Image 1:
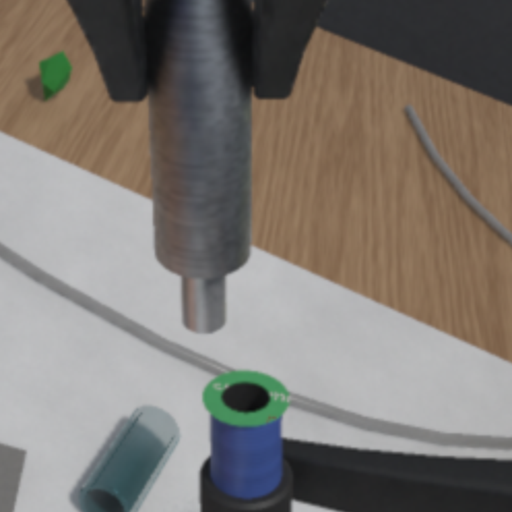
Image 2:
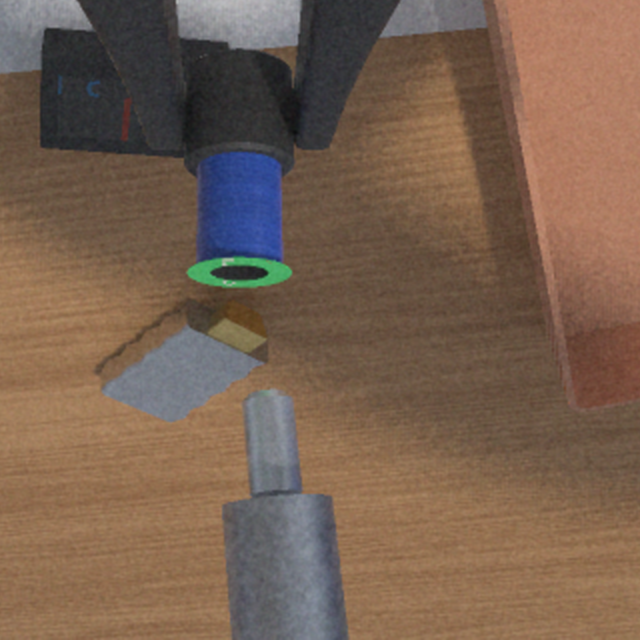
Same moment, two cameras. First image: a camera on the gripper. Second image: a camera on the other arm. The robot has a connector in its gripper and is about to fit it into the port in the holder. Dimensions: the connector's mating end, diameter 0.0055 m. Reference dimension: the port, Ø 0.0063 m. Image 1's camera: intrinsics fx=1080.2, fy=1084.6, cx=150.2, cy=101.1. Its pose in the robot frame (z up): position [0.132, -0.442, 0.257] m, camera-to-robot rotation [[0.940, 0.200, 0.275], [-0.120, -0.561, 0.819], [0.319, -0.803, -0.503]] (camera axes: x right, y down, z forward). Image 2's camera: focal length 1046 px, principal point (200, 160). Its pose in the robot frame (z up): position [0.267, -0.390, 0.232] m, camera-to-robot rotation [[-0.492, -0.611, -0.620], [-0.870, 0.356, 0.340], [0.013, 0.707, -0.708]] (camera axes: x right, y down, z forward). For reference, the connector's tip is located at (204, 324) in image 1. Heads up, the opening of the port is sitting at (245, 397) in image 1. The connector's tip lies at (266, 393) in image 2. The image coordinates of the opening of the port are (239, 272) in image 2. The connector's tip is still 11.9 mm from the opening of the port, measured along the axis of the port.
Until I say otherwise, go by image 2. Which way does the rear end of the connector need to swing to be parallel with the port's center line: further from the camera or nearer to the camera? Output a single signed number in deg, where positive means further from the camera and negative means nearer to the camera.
+1
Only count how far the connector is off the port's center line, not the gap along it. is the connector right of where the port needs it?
yes
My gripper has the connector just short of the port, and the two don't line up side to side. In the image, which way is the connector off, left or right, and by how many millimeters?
Right, 3 mm
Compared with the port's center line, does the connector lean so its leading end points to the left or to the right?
Left
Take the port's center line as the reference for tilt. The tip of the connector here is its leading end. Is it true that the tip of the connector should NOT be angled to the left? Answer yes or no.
yes
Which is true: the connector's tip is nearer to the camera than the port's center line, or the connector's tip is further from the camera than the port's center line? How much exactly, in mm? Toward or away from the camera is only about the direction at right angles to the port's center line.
5 mm further
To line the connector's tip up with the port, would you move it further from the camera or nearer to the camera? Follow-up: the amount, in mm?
5 mm nearer
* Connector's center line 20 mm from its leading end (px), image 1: (201, 183)
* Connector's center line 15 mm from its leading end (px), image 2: (280, 543)
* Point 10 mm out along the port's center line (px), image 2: (239, 366)
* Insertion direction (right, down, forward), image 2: [0.01, -0.92, 0.38]
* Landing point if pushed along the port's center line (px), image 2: (265, 284)
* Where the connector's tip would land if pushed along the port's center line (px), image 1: (205, 404)
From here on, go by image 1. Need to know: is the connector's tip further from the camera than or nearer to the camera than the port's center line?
Nearer
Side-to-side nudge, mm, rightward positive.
5 mm
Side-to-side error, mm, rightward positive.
-5 mm
